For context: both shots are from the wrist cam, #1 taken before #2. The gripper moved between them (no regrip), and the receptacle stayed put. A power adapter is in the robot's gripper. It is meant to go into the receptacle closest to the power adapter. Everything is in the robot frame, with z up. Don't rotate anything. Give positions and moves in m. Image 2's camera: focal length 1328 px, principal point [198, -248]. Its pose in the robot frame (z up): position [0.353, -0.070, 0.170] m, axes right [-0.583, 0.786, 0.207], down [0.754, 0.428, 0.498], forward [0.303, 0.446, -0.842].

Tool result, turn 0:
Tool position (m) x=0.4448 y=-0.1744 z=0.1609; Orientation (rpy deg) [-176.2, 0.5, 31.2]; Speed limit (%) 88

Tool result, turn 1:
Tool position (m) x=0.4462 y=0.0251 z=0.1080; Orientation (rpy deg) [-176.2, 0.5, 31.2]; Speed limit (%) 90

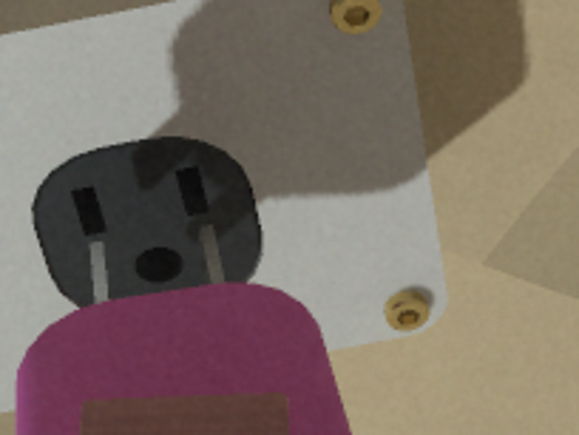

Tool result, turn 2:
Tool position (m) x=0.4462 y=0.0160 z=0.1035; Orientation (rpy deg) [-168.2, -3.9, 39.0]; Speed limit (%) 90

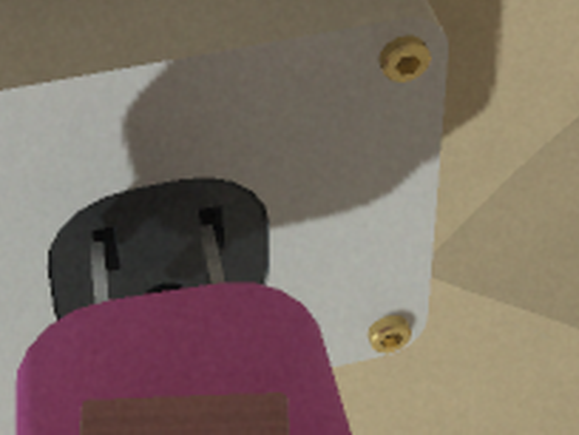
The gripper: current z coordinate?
0.1035
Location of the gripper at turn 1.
x=0.4462 y=0.0251 z=0.1080
